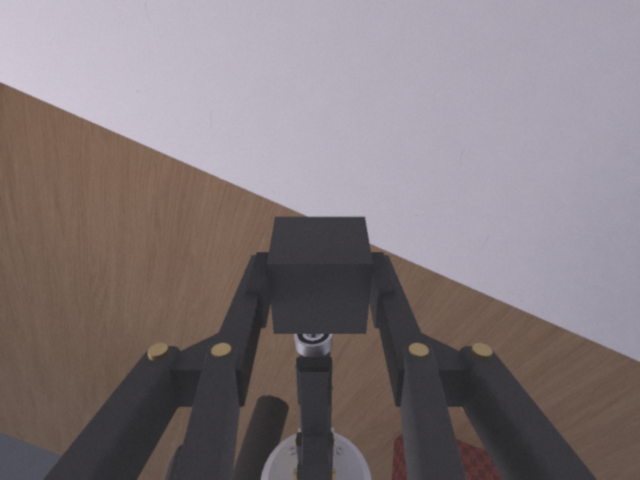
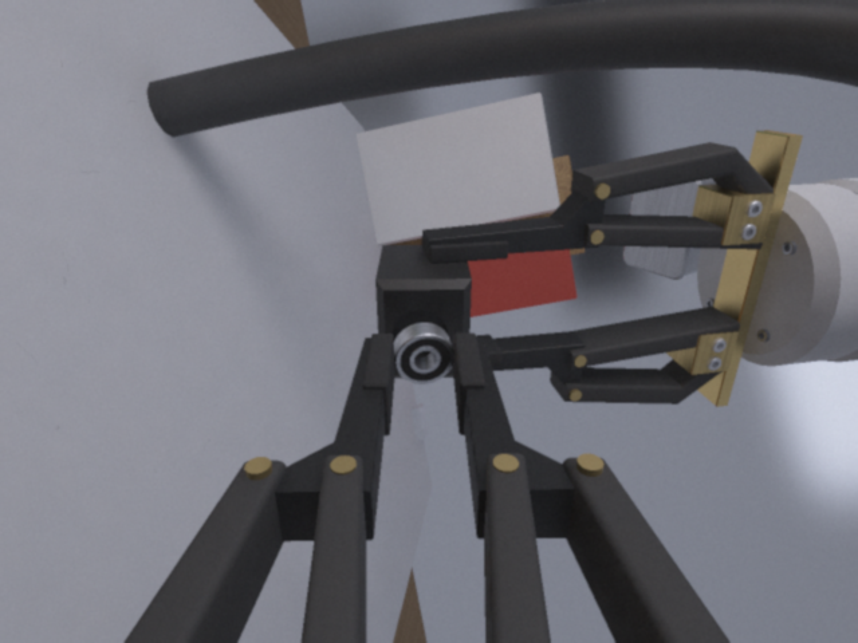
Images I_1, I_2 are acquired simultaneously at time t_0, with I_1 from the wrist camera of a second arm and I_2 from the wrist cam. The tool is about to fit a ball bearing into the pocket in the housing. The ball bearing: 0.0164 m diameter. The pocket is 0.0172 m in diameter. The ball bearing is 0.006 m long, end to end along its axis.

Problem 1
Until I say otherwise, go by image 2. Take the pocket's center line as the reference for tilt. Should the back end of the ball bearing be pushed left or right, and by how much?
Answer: Left, 9°
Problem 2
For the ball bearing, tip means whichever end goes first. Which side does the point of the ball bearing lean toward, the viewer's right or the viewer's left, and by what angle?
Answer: The viewer's left, 9°
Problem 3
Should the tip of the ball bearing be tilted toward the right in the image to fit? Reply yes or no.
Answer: yes
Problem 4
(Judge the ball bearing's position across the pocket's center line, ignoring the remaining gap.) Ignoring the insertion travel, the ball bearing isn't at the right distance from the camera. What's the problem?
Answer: It's too close to the camera.
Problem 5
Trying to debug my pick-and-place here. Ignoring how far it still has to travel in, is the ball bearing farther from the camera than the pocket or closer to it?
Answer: Closer
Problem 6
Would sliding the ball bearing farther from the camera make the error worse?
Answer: No
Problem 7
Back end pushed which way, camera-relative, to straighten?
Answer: Toward the camera.
